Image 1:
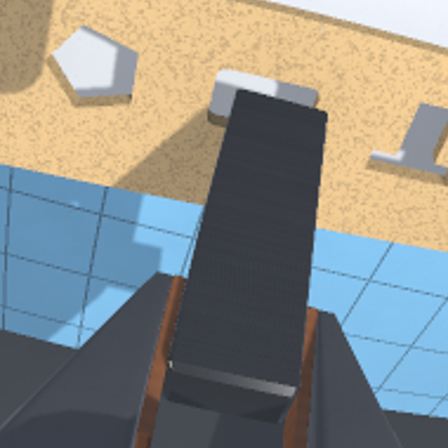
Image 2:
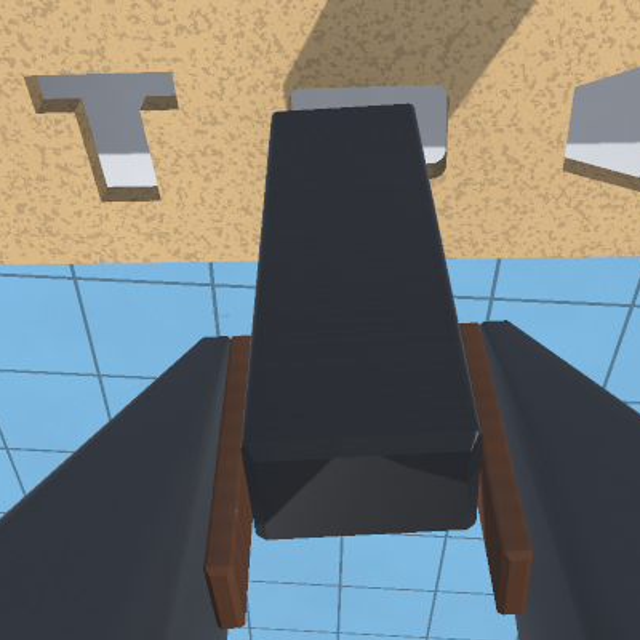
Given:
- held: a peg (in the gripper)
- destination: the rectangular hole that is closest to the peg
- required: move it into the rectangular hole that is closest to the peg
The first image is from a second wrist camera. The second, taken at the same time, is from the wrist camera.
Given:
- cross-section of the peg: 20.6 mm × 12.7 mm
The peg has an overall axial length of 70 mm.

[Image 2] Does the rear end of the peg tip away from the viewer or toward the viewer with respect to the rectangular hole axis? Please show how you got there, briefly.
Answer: If it were straight, the peg would be seen about 31° from end-on
It's seen about 26° from end-on
Its rear end leans 31 - 26 = 5° toward the viewer, so its tip points away from the viewer
Answer: Toward
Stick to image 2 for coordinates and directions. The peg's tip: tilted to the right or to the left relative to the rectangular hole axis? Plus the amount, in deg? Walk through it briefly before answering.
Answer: Tip at [344, 145]
50 mm back along its center line: [356, 357]
If it were straight, that would be at [323, 389]
The difference has a component of 30.7 px to the right
At about 9.34 px/mm, that's 30.7 / 9.34 = 3.3 mm
Its rear end leans asin(3.3 / 50) = 4° that way, so its tip points to the left
Answer: Left, 4°
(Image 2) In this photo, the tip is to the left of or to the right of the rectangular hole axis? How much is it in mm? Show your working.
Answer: Tip at [344, 145], rectangular hole at [368, 135]
Gap along the axis ≈ 2.7 mm
Pushed straight in, it lands at [345, 135]
Its miss has a component of 23.2 px to the left
Scale that way ≈ 6.65 px/mm
Offset = 23.2 / 6.65 = 3.5 mm
Answer: Left, 3.5 mm
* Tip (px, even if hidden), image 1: [277, 117]
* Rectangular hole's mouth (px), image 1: [262, 107]
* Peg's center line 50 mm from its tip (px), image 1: [243, 300]
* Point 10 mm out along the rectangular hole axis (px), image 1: [260, 133]
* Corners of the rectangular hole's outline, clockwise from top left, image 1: [218, 66], [322, 90], [303, 144], [205, 123]
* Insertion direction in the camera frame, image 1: [-0.08, -0.65, 0.75]
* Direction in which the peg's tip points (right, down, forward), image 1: [0.02, -0.70, 0.71]
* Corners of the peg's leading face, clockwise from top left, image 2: [278, 114], [407, 107], [407, 174], [285, 181]
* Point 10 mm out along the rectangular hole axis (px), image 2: [366, 172]
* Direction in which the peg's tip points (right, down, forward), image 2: [-0.02, -0.65, 0.76]
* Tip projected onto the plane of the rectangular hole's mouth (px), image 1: [277, 110]
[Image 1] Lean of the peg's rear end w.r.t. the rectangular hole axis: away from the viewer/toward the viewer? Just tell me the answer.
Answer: Away
